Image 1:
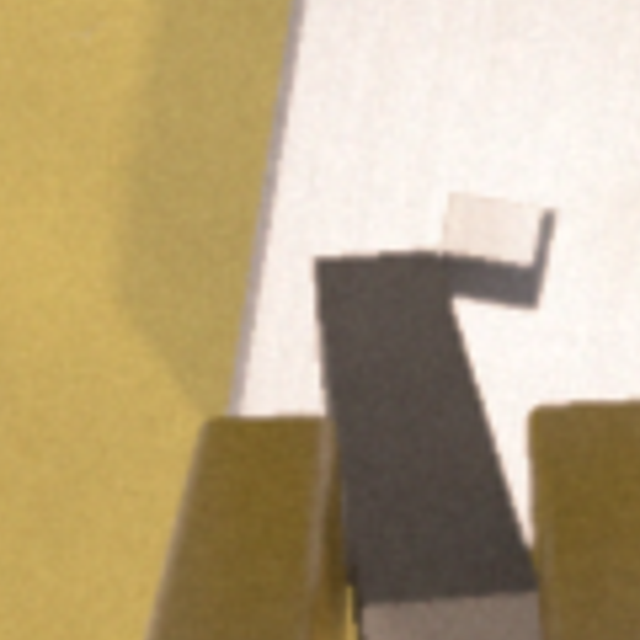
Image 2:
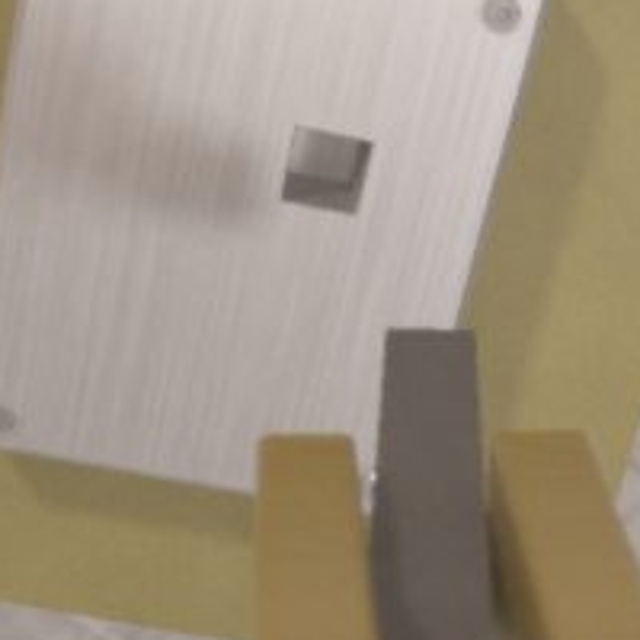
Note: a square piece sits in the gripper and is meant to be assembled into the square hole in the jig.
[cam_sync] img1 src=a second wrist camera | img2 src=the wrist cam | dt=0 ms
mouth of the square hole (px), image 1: (494, 253)
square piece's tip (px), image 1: (377, 311)
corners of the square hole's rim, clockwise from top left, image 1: (452, 194), (555, 212), (536, 310), (434, 293)
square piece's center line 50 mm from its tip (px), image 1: (444, 621)
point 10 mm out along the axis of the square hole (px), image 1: (497, 287)
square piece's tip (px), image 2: (429, 370)
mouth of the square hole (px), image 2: (326, 172)
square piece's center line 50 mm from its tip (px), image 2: (427, 612)
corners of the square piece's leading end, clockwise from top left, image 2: (385, 327), (475, 329), (472, 412), (384, 410)
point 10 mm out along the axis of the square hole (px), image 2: (329, 196)
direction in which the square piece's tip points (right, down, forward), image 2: [0.07, -0.38, 0.92]
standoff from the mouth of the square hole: 0.0417 m
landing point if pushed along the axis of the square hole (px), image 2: (399, 239)
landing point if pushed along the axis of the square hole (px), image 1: (388, 163)
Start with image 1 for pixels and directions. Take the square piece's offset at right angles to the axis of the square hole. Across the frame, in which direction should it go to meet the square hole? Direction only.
right
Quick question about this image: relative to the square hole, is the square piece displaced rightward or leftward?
It's displaced leftward.
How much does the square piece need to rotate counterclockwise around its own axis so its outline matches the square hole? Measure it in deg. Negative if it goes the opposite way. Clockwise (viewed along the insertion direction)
-13
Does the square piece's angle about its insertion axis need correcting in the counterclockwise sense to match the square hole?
No.
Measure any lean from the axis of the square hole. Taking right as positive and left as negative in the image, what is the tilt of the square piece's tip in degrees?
-5°
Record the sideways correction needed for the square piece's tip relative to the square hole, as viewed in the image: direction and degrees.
Right, 5°
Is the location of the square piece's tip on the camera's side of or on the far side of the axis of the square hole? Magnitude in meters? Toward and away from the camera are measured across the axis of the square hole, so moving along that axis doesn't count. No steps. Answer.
camera's side, 0.0084 m
